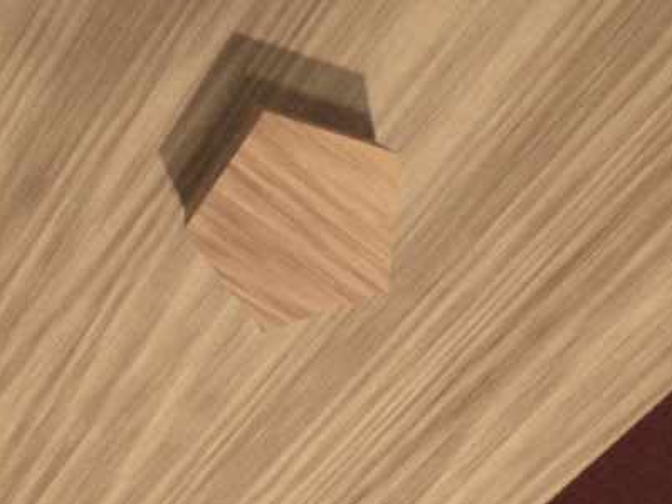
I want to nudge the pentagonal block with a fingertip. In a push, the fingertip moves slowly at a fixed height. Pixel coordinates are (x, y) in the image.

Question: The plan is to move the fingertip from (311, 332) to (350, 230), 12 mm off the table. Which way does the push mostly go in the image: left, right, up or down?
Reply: up

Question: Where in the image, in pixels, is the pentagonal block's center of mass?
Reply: (293, 216)

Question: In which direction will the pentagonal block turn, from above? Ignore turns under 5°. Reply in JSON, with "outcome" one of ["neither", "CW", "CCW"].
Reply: {"outcome": "CCW"}
